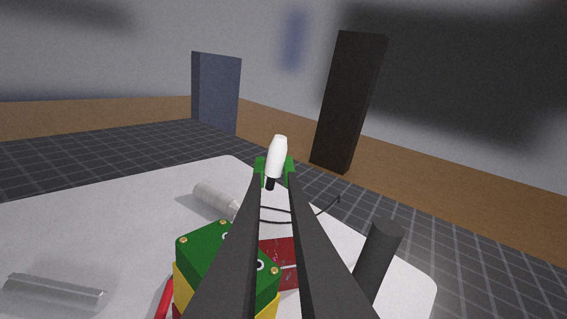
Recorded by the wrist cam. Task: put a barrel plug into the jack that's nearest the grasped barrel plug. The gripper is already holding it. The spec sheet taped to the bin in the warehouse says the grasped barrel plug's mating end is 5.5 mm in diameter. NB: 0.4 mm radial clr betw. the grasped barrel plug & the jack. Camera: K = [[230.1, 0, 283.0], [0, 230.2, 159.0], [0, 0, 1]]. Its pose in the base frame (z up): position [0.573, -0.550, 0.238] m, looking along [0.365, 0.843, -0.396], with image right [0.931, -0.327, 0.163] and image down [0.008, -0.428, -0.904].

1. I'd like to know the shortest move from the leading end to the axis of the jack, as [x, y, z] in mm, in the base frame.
[0.0, -0.9, 0.0]
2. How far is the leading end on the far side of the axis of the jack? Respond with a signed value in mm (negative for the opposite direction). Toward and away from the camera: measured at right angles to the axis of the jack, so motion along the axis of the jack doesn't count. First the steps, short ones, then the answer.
Leading end at [269, 189], jack at [257, 264]
Gap along the axis ≈ 62.6 mm
Pushed straight in, it lands at [256, 263]
Its miss has a component of 1.0 px further from the camera
Scale that way ≈ 1.15 px/mm
Offset = 1.0 / 1.15 = 0.9 mm
Final answer: +0.9
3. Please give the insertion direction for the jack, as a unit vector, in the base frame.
[0.00, 0.00, -1.00]
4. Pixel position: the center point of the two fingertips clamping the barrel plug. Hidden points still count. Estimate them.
[273, 163]
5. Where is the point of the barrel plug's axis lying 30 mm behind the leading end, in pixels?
[279, 143]
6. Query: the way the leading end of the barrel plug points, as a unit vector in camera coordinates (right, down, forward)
[-0.21, 0.90, 0.39]
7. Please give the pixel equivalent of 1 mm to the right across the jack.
1.4
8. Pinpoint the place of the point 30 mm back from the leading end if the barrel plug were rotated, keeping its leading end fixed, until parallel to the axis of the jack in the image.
[276, 143]
